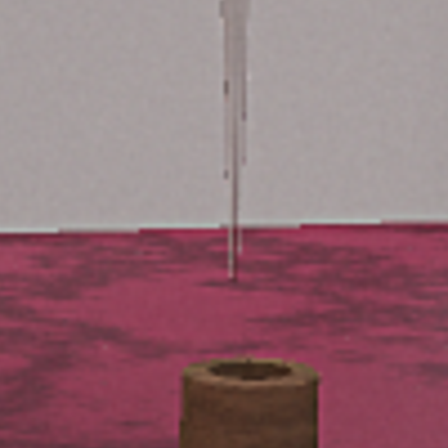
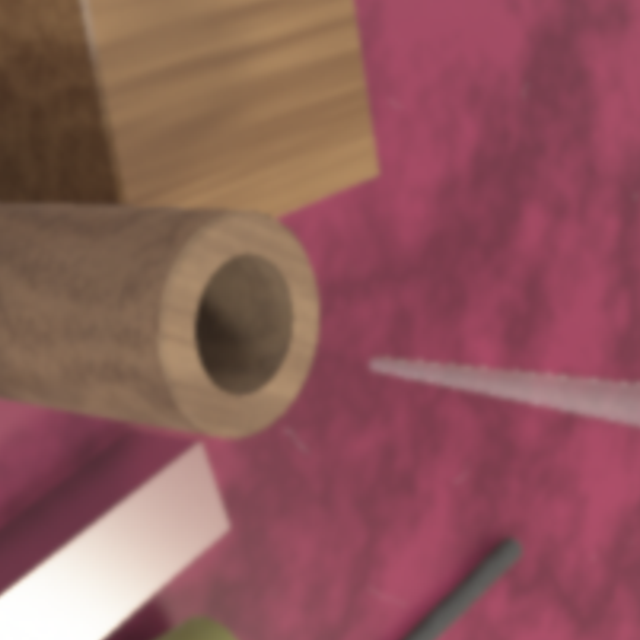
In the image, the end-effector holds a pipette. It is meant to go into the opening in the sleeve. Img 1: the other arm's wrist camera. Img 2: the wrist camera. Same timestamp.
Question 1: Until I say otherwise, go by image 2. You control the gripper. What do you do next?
It's lined up and straight, so slide it straight in.
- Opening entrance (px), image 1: [250, 370]
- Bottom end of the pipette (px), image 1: [233, 278]
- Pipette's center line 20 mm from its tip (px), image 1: [235, 138]
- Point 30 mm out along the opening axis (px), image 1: [255, 161]
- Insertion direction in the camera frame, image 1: [-0.02, 1.00, 0.06]
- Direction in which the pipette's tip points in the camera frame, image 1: [-0.01, 1.00, 0.05]
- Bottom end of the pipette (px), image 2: [374, 363]
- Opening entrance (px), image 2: [245, 324]
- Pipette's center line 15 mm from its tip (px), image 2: [526, 386]
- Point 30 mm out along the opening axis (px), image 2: [537, 358]
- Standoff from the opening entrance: 13.1 mm
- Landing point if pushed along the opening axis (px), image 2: [257, 349]
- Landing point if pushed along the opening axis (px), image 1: [231, 369]
